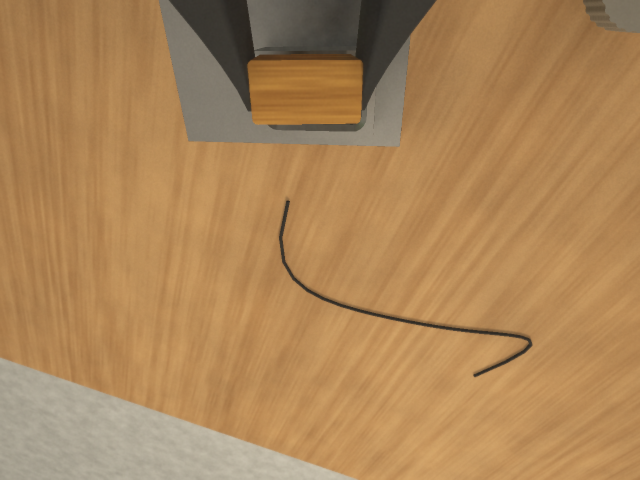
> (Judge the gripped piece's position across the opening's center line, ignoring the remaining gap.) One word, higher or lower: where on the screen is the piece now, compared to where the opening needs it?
higher
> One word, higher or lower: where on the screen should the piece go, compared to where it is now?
lower
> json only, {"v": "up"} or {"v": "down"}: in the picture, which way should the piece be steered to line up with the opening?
{"v": "down"}
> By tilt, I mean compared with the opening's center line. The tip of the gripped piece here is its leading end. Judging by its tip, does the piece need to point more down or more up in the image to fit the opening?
up
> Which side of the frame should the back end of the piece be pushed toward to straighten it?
Left
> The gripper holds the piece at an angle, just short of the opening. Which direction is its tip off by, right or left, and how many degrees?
Left, 10 degrees
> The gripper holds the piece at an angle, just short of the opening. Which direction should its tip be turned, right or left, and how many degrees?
Right, 10 degrees
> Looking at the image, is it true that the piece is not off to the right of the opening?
Yes
